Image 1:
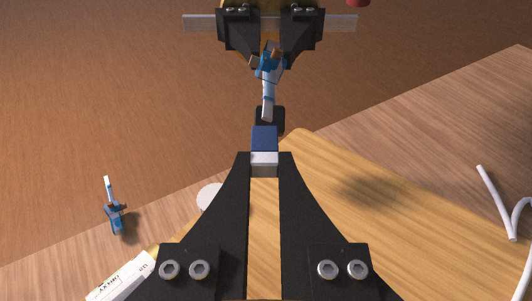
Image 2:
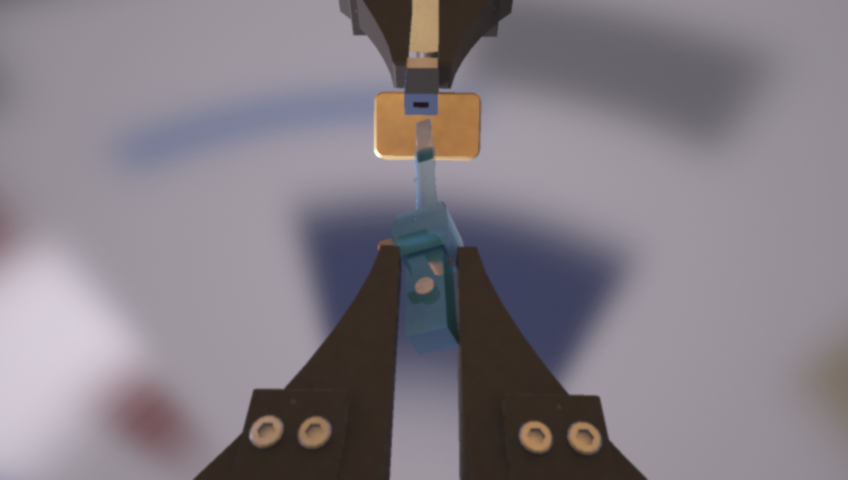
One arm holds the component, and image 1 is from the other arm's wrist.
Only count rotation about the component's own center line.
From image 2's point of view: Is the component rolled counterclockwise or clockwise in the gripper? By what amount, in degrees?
counterclockwise, 21°
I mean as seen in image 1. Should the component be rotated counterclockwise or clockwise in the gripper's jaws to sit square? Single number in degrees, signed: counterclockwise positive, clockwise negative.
+21
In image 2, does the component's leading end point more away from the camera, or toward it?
away
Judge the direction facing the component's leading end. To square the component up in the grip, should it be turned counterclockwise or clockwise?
counterclockwise
